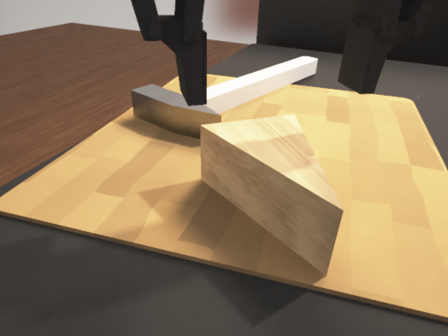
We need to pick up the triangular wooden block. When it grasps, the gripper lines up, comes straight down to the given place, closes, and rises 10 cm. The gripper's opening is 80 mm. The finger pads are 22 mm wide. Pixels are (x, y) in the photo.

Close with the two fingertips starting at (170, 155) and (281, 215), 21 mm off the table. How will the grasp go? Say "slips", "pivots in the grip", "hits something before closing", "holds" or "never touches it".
hits something before closing
